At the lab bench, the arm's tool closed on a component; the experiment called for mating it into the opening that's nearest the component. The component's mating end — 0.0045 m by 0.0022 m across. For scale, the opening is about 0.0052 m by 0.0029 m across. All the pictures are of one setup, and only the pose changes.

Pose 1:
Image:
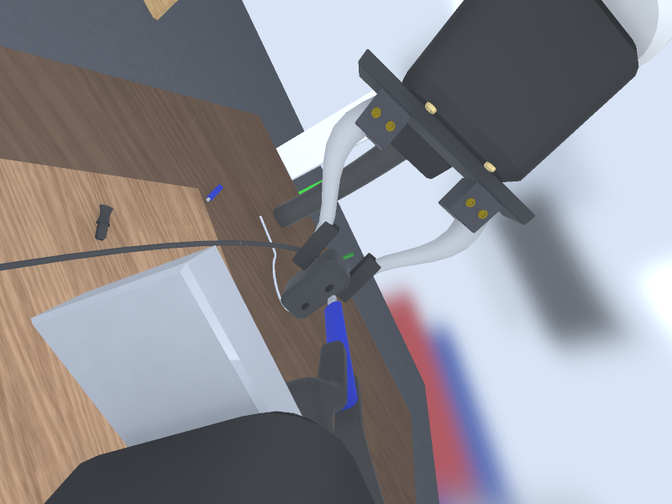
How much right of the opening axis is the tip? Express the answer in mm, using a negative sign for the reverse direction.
2

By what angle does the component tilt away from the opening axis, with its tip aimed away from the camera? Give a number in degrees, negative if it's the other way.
-7

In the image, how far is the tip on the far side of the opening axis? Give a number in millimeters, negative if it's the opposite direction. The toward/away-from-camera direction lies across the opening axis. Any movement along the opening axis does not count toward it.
0
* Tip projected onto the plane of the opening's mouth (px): (332, 287)
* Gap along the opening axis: 12 mm

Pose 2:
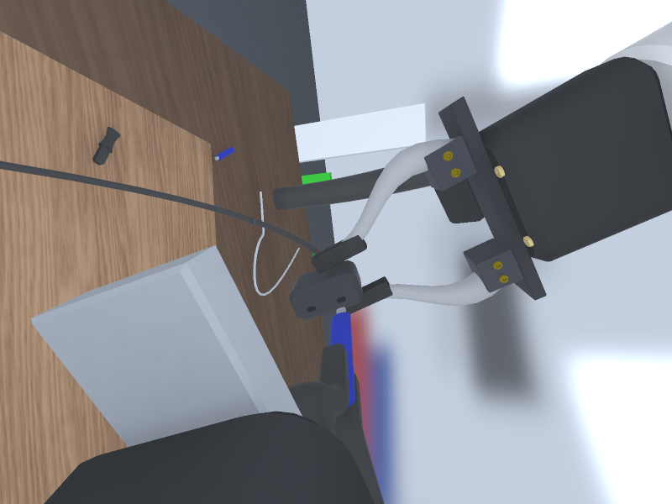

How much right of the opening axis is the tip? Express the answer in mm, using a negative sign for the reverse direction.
0

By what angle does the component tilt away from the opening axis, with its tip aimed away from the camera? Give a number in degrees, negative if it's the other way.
0

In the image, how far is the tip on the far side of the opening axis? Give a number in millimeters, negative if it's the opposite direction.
0
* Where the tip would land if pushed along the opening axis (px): (341, 299)
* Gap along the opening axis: 10 mm

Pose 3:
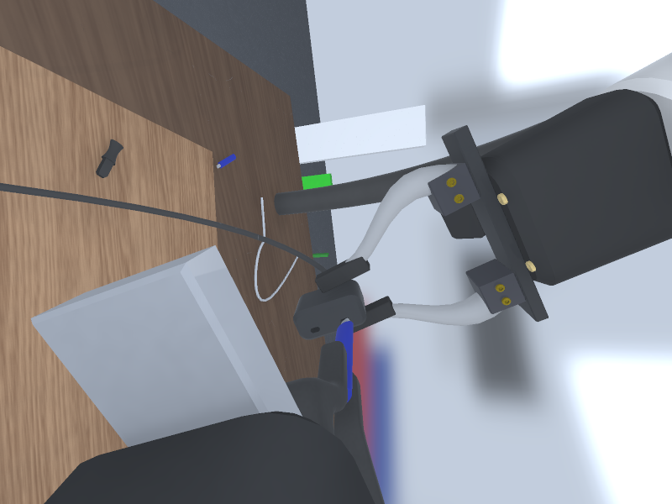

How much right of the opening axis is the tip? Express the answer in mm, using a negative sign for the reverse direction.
0

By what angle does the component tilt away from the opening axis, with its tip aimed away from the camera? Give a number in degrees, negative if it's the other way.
8

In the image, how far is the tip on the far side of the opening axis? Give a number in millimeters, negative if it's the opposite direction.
-5
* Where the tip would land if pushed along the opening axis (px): (345, 312)
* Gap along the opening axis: 8 mm

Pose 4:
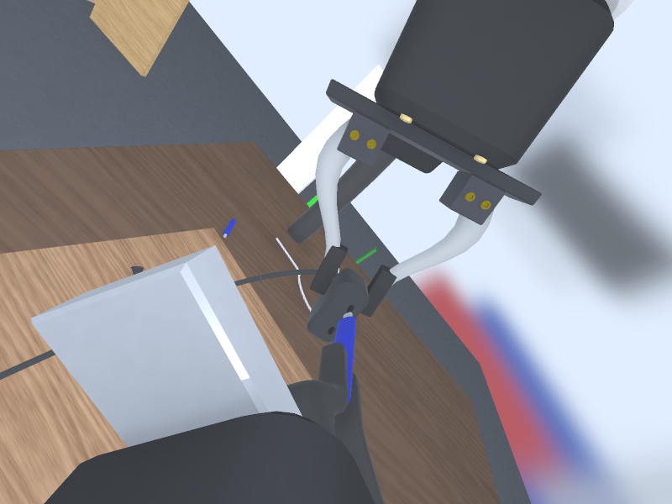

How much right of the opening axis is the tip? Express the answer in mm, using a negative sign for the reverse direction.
-1

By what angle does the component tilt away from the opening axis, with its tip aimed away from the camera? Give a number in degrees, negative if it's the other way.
4

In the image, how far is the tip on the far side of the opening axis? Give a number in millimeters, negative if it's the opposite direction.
-3
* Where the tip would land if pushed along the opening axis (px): (347, 304)
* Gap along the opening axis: 11 mm
